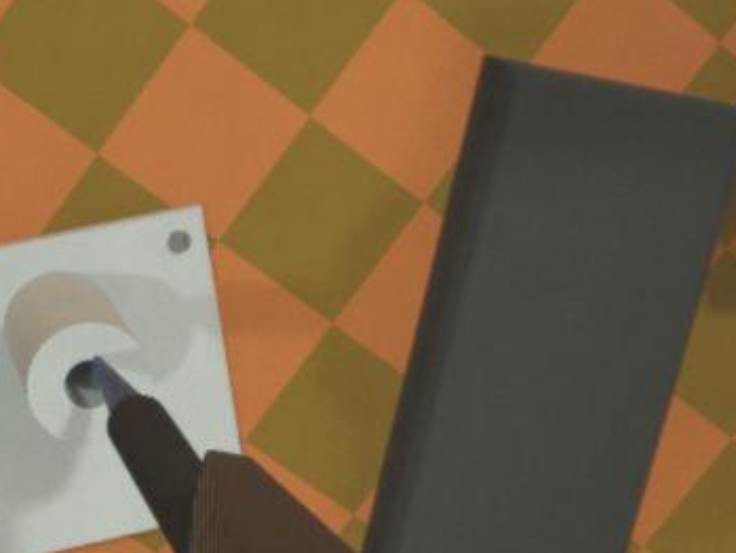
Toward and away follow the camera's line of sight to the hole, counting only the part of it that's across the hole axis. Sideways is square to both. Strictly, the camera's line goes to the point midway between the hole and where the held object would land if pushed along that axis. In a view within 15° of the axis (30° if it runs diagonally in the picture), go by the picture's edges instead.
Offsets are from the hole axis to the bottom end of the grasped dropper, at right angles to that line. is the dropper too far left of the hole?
no

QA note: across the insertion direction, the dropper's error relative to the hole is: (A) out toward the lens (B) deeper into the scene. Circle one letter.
A

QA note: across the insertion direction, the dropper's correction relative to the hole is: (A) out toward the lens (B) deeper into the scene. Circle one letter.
B
